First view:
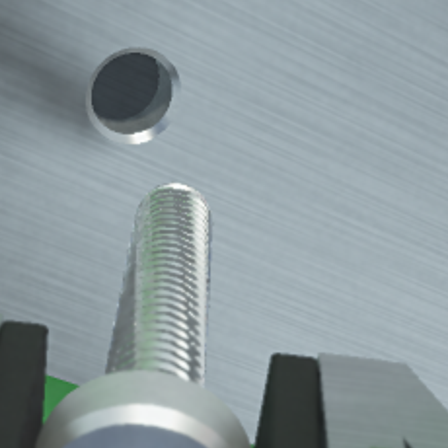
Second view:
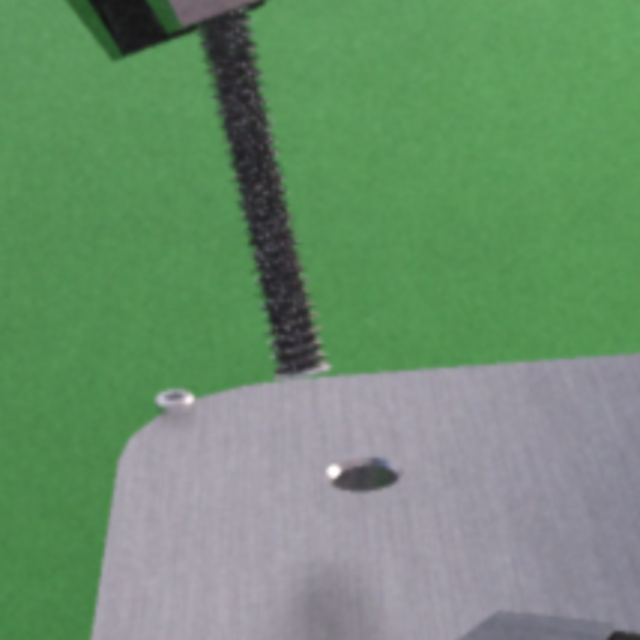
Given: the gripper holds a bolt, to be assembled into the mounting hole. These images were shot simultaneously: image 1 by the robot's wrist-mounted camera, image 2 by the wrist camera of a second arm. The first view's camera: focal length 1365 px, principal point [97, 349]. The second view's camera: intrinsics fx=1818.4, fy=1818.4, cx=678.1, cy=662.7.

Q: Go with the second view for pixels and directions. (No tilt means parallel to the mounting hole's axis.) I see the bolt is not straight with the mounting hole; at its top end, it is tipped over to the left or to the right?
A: It is tipped to the left.

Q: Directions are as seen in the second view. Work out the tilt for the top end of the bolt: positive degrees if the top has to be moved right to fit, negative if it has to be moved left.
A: +6°

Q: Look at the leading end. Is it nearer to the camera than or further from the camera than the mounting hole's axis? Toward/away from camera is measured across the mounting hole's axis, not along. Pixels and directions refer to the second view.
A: Nearer

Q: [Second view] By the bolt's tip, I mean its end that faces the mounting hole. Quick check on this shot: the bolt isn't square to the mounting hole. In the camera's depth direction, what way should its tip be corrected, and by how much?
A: Away from the camera, 18°

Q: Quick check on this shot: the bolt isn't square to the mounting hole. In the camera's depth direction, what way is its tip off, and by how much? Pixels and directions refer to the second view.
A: Toward the camera, 18°

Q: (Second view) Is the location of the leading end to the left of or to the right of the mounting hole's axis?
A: Left

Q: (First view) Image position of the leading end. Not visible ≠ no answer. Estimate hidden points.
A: [174, 218]

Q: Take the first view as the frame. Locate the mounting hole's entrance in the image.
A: [133, 96]

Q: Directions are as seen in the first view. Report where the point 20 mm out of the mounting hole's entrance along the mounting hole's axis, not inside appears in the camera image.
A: [206, 179]

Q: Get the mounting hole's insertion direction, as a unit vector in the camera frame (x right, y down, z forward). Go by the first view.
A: [-0.23, -0.45, 0.86]

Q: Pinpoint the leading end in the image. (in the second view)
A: [302, 374]

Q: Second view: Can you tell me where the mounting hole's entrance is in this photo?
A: [364, 474]

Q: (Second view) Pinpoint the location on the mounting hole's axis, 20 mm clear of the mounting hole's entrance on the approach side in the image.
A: [346, 296]

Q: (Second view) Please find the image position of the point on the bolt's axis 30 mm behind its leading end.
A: [234, 69]

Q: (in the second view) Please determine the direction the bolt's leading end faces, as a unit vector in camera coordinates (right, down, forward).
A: [0.17, 0.95, 0.27]

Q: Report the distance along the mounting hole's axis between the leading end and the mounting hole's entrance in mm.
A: 12.9 mm

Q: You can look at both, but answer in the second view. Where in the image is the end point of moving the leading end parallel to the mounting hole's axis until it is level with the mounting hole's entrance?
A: [316, 488]

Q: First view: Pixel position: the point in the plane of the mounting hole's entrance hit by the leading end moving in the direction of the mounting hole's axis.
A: [131, 161]

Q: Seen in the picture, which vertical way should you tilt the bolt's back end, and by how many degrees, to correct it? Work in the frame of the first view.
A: Down, 2°

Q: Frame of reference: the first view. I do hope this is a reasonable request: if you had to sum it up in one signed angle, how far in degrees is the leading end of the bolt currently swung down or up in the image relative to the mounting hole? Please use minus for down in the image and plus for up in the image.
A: -2°
